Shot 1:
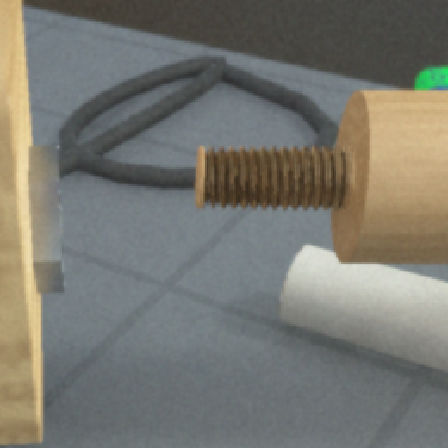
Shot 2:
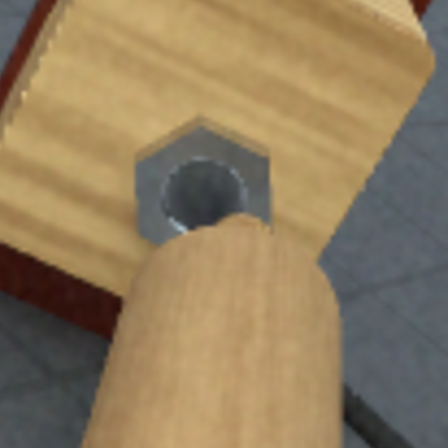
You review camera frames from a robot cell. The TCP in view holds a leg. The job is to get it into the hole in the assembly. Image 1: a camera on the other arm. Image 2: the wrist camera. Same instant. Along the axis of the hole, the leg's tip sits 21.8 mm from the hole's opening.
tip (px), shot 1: (197, 178)
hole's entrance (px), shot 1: (60, 220)
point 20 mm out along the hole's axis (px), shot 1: (186, 214)
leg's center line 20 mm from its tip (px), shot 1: (326, 178)
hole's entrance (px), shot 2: (203, 198)
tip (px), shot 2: (242, 247)
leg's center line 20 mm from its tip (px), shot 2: (232, 313)
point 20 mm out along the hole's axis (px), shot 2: (205, 258)
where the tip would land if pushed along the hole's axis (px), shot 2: (236, 181)
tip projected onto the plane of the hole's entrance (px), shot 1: (59, 184)

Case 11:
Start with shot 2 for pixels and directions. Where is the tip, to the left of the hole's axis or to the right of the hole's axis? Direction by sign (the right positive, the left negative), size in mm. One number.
5

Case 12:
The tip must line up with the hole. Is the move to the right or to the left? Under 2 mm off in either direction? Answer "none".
left

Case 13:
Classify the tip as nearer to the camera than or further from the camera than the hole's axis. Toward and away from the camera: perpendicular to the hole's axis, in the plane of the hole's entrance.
nearer

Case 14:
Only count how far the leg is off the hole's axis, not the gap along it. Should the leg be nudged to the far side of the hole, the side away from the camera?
Yes

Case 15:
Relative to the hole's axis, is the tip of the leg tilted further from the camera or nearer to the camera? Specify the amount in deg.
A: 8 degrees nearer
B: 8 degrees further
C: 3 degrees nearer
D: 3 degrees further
D

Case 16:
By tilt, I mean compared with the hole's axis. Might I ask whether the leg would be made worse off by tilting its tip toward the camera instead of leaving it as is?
No

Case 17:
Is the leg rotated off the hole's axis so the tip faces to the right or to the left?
right

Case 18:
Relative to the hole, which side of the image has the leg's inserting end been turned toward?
Right

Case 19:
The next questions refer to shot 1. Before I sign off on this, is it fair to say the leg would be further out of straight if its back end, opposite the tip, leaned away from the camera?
No
